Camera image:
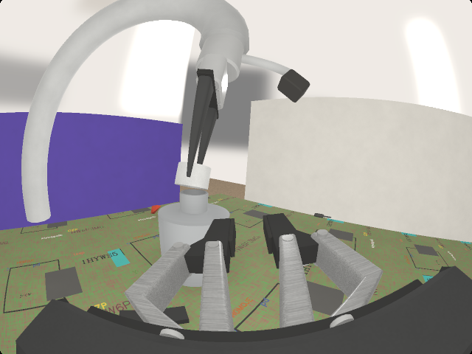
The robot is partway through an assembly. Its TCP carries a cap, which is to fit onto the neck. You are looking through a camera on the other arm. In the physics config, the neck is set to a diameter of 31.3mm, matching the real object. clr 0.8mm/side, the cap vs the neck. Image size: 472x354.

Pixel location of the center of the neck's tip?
(194, 192)
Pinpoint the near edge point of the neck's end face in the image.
(194, 195)
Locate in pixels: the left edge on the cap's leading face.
(174, 184)
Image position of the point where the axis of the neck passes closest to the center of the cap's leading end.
(194, 187)
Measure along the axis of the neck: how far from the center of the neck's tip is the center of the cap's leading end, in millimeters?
5.3 mm
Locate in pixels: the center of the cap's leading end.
(191, 187)
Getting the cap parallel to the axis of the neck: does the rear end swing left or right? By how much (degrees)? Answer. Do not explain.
8.2° left
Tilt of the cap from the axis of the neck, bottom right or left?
left
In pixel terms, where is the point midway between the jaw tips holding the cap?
(192, 179)
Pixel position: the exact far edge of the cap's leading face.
(190, 187)
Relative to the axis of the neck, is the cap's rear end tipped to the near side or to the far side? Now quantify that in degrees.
14.2° to the far side
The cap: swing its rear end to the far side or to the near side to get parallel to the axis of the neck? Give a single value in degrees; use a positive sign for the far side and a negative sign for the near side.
-14.2
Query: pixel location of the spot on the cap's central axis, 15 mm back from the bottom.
(193, 173)
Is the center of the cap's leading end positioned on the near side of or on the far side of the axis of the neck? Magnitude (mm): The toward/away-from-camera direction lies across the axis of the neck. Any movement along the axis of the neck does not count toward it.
Can't tell exactly from this view: probably between 10.0 mm to the near side and 11.0 mm to the far side. A closer look or another angle would help.
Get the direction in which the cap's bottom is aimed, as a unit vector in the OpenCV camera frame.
[-0.15, 0.98, -0.14]
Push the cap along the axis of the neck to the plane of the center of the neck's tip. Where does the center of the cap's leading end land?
(191, 191)
